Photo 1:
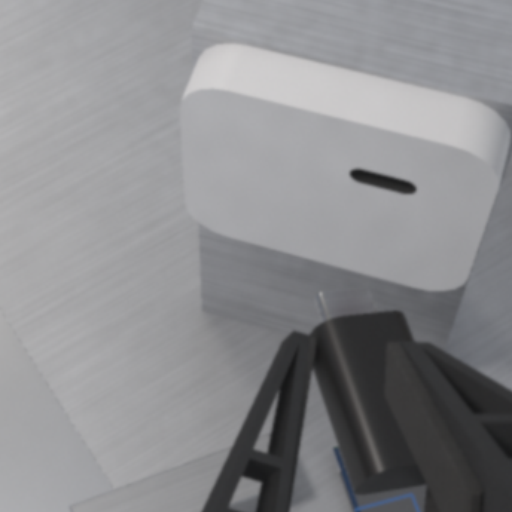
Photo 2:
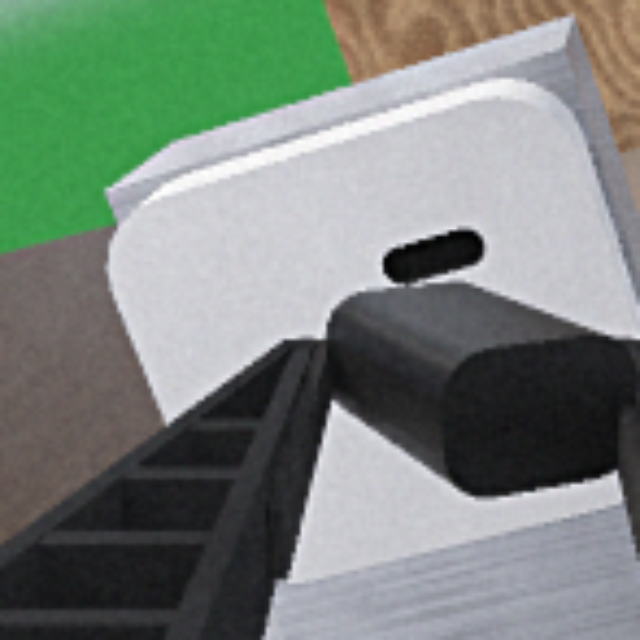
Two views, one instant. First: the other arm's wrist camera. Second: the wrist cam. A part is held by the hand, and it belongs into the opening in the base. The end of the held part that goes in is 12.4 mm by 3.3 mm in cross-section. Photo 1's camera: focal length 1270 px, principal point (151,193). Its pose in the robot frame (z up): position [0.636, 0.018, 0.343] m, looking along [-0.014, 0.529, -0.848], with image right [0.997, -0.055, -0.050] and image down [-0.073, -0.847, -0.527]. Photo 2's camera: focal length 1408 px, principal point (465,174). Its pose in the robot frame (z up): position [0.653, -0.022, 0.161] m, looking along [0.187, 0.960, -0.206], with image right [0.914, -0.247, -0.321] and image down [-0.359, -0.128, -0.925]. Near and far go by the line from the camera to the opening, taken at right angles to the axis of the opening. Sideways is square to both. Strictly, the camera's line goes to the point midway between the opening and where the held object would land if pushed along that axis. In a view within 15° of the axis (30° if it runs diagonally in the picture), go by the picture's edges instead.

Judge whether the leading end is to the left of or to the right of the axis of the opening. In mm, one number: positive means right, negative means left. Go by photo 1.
-1.5
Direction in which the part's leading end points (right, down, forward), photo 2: [-0.42, -0.09, 0.90]
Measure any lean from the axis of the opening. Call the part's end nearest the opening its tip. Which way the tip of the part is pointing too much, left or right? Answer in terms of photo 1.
It points too much to the left.
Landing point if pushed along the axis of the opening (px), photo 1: (376,178)
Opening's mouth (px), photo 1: (382,181)
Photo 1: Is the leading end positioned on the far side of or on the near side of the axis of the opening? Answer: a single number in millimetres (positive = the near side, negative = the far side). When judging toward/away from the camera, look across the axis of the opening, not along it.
0.6
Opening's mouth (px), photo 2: (433,257)
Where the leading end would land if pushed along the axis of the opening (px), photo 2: (421,255)
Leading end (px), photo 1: (341,293)
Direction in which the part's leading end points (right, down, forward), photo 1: [-0.24, -0.83, 0.50]
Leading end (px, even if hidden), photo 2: (384,333)
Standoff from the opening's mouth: 28.9 mm
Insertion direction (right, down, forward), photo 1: [0.33, -0.81, 0.48]
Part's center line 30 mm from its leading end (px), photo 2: (498,392)
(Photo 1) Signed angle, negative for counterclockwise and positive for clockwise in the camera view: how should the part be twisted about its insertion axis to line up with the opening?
-19°
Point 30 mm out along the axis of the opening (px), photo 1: (346,301)
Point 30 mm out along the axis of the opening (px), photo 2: (396,338)
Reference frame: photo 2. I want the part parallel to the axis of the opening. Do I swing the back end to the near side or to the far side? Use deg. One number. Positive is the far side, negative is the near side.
23
